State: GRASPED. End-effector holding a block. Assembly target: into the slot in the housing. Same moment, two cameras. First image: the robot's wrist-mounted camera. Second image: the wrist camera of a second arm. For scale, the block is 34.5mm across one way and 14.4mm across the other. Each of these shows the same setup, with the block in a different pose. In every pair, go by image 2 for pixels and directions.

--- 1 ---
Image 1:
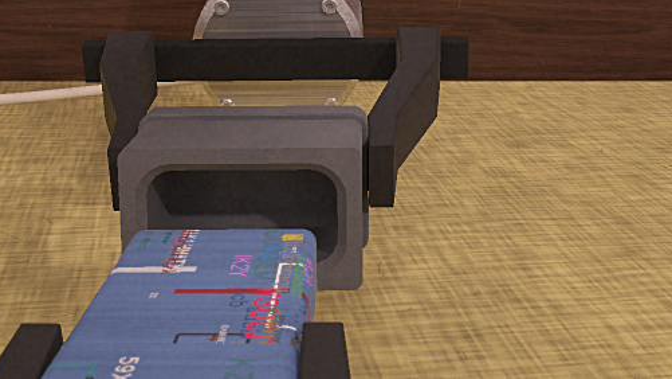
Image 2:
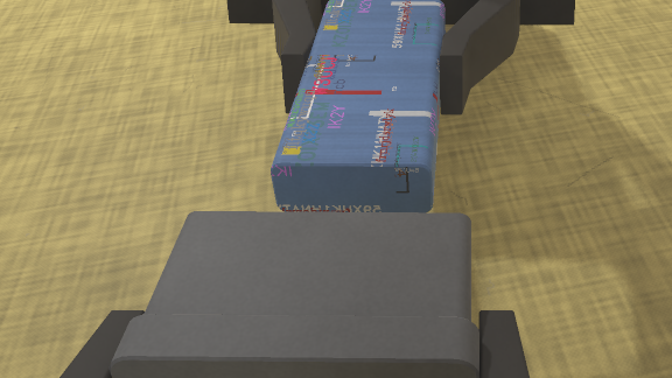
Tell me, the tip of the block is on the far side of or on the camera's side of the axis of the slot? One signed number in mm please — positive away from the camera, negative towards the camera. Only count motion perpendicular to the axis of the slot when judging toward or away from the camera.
0.0
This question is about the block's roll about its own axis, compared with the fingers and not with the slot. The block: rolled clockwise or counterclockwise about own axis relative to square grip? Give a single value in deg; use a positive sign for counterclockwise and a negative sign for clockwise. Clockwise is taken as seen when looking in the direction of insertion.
0
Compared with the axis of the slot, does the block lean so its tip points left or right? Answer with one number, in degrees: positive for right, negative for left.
0
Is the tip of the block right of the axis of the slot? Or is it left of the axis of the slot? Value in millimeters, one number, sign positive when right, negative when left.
0.0
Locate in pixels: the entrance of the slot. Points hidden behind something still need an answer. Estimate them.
(335, 272)

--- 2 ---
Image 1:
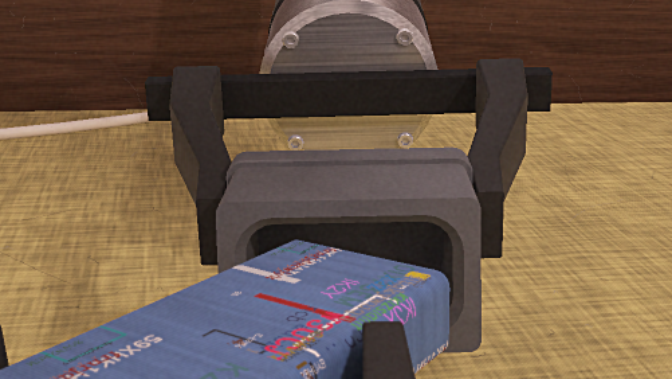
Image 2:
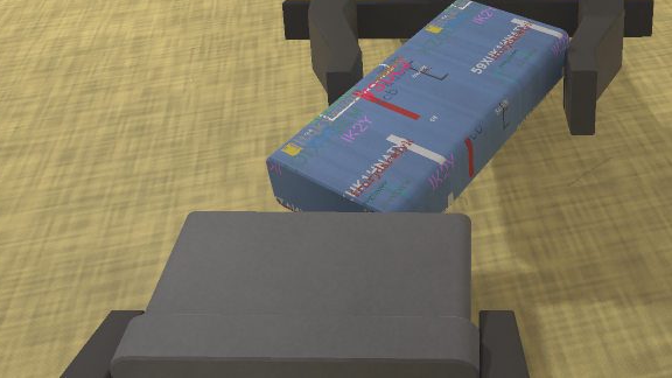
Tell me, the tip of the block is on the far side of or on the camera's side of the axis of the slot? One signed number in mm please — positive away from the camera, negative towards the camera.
-2.1
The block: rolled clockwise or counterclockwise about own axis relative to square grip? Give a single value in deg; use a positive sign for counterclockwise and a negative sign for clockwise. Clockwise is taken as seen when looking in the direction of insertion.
-1
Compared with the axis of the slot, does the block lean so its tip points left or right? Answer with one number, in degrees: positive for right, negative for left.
-30
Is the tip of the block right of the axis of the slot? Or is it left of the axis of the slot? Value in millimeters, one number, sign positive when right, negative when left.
-3.6
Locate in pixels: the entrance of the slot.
(335, 272)

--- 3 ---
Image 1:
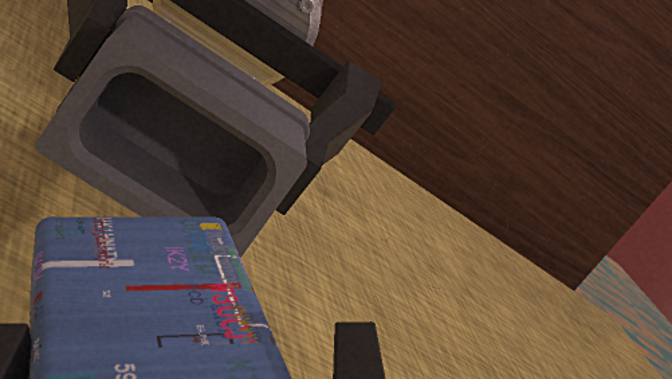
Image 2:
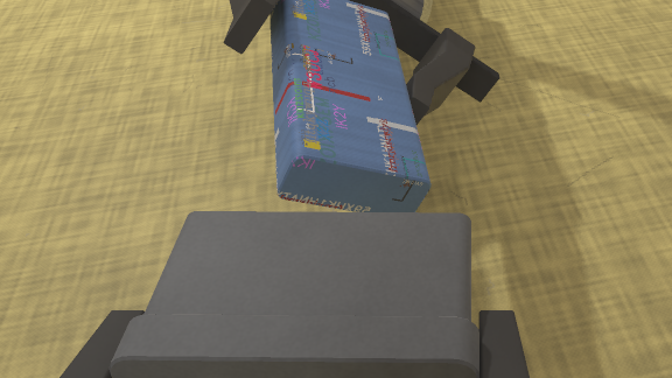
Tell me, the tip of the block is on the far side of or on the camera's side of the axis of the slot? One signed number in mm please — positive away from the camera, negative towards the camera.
9.0
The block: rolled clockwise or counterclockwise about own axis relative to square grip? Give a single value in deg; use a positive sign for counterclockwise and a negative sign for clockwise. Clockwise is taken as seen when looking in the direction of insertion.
-10
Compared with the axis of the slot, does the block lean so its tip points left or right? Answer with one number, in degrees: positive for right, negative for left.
14
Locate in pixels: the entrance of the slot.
(335, 272)

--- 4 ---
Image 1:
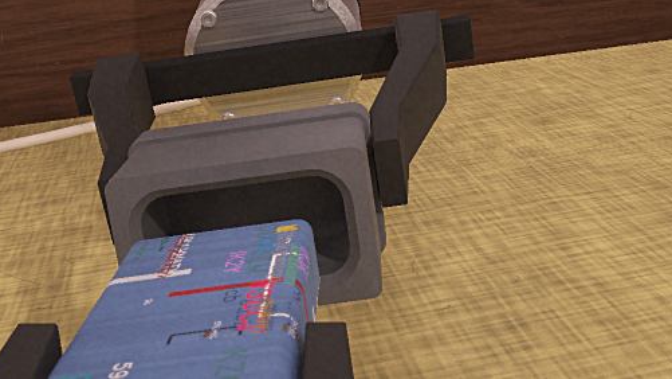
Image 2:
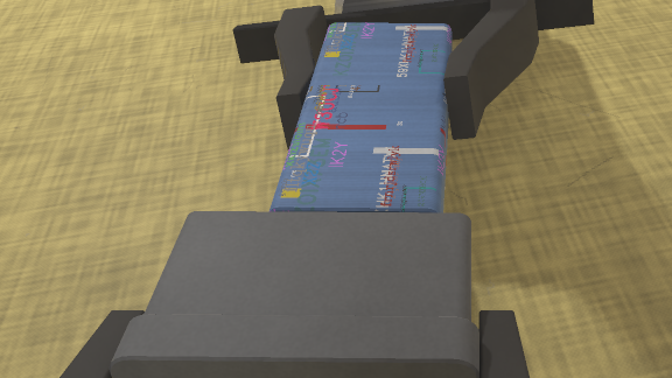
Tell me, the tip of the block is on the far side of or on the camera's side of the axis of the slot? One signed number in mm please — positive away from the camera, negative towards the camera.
0.1
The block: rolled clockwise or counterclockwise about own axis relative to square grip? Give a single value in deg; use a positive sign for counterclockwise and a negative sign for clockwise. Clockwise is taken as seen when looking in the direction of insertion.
8
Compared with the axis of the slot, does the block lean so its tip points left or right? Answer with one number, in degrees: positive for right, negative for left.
0
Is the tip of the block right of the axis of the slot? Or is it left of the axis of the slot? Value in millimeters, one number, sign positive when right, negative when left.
2.4
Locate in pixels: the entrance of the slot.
(335, 272)

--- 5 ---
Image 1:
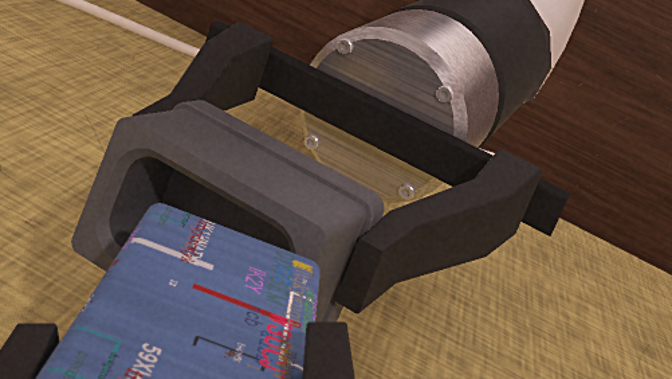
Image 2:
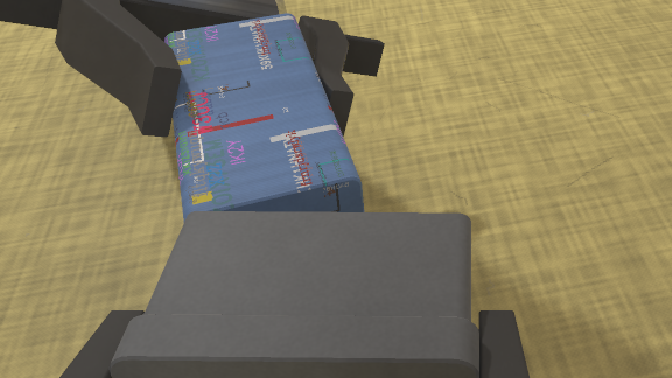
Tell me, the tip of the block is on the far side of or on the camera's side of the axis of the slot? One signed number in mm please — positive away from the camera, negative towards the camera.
0.0
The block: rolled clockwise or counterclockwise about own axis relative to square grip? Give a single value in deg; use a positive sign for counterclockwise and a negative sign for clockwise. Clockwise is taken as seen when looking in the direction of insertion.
-22
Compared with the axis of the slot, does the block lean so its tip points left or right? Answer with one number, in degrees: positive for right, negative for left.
21
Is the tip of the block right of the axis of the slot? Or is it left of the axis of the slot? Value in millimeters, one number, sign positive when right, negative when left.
-12.9
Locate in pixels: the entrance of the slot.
(335, 272)

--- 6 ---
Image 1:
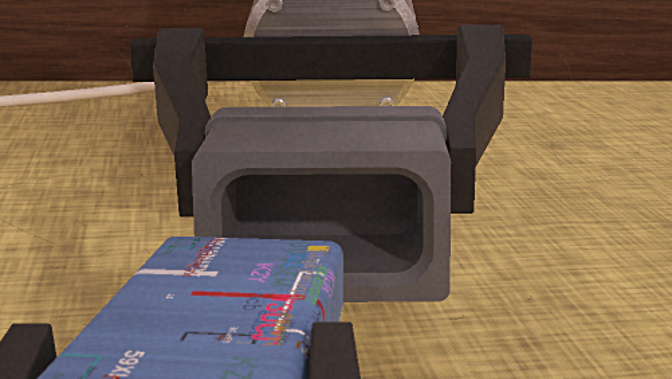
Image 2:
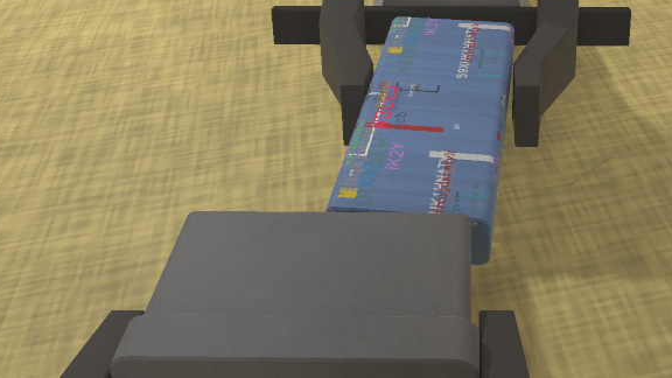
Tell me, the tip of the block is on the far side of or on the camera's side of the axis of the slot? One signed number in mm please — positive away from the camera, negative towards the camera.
1.8
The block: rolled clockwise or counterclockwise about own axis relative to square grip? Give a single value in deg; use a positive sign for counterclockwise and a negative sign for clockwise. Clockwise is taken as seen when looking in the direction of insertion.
0
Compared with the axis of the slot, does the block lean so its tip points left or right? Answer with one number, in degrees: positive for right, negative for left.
-5
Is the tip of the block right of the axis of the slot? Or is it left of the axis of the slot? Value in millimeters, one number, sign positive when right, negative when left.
13.1
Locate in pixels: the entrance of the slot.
(335, 272)
